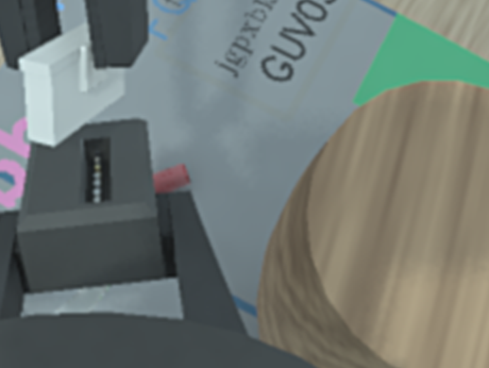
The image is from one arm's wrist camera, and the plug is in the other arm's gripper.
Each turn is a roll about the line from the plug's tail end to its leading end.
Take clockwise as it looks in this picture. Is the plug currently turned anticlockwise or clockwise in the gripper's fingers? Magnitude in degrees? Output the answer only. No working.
15° clockwise
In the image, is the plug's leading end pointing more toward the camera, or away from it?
away
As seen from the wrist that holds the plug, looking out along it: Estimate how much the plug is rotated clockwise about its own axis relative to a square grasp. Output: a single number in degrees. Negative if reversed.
15
